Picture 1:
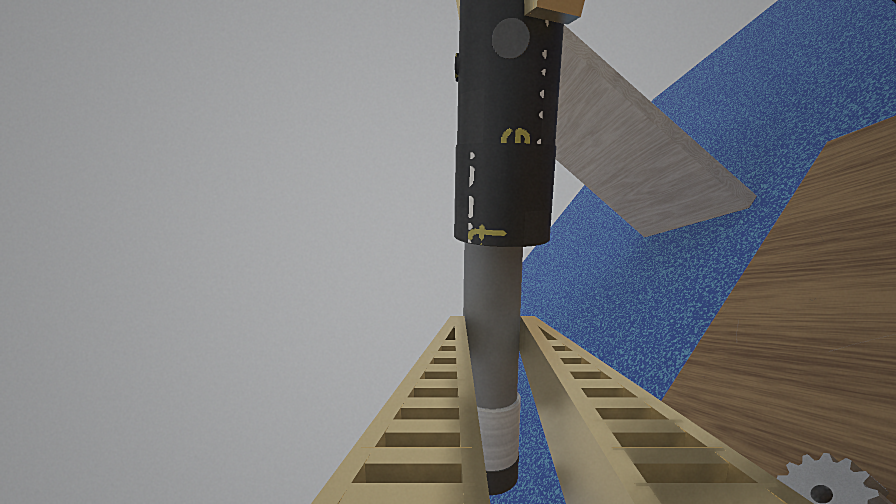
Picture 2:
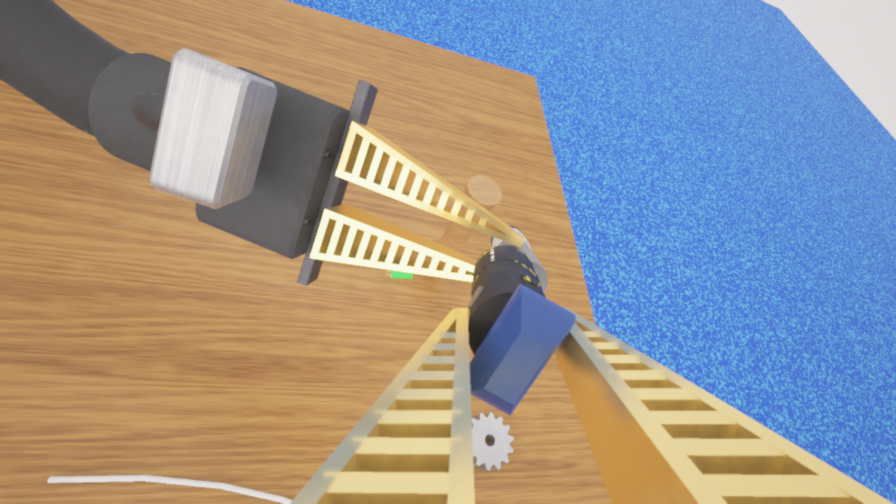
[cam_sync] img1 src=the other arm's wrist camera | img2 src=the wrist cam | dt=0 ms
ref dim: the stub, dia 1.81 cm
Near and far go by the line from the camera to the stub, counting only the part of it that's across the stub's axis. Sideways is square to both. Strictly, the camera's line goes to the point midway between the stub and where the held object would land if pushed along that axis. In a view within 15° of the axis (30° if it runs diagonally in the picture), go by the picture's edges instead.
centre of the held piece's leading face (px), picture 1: (501, 238)
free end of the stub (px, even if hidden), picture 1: (493, 237)
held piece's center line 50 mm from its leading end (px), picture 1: (509, 43)
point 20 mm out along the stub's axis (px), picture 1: (495, 171)
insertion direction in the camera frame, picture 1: [-0.01, 0.99, 0.15]
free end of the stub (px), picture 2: (527, 281)
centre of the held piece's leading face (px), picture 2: (503, 274)
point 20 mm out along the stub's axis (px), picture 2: (535, 297)
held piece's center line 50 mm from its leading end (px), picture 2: (510, 320)
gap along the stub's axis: 1.0 mm
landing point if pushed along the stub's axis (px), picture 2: (503, 273)
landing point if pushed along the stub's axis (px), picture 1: (501, 241)

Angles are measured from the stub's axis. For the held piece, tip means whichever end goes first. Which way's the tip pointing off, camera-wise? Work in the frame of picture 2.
Away from the camera.

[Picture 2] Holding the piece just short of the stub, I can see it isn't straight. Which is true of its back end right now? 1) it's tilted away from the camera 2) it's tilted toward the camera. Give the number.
2

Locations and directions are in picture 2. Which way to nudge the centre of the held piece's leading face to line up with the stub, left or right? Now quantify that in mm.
right, 8.4 mm

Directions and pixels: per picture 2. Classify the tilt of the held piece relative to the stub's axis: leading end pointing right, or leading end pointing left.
right

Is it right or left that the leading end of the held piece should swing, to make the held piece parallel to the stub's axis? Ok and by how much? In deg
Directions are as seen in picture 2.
left, 3°

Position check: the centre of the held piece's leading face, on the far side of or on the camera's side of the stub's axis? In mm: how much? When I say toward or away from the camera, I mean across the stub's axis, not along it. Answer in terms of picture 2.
camera's side, 7.4 mm

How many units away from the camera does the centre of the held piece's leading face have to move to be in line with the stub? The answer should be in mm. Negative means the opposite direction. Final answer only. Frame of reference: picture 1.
11.0

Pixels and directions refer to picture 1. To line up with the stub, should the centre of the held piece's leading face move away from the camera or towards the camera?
away
